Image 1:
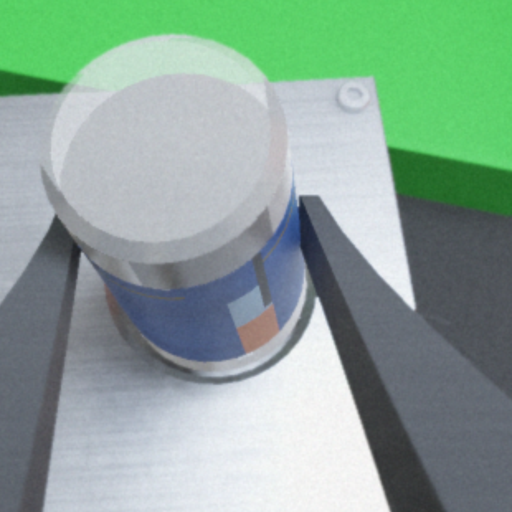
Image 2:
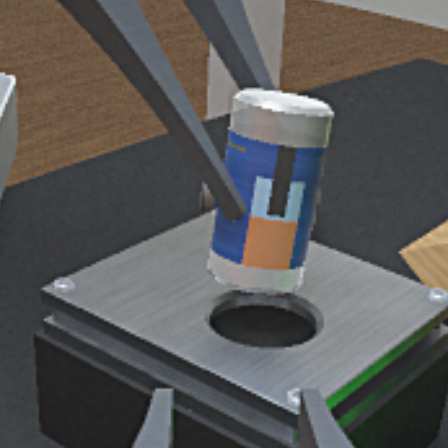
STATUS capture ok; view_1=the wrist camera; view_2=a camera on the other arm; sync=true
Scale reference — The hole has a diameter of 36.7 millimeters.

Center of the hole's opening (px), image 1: (210,279)
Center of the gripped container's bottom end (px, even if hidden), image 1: (216,286)
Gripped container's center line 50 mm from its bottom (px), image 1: (172,173)
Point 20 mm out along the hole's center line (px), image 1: (217,240)
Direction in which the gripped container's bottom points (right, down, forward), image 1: [0.18, 0.39, 0.91]
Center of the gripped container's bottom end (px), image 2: (253,279)
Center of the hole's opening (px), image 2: (264,316)
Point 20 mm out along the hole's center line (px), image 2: (268,263)
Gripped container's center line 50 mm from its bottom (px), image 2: (279,132)
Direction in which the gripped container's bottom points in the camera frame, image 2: [-0.14, 0.89, 0.43]
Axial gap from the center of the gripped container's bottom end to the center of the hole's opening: 12 mm
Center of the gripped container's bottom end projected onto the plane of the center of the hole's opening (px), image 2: (251,310)
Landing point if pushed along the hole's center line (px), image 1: (213,307)
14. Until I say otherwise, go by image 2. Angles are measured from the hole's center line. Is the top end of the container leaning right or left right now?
Right
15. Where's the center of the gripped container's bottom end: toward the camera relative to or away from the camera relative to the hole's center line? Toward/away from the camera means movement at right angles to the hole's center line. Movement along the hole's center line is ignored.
Away
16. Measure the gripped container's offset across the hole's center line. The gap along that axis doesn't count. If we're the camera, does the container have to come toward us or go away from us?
toward us
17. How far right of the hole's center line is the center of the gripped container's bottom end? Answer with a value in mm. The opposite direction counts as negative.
-5
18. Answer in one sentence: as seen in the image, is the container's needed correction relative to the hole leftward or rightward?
Its needed correction is rightward.
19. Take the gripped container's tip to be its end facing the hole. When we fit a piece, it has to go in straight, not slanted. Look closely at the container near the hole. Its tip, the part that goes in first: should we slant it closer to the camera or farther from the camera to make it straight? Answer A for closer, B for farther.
B
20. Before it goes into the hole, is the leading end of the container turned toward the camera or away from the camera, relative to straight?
toward
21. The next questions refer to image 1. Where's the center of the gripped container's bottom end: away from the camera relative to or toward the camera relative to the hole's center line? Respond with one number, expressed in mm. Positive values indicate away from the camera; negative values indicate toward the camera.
-5
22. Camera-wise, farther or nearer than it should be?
Nearer
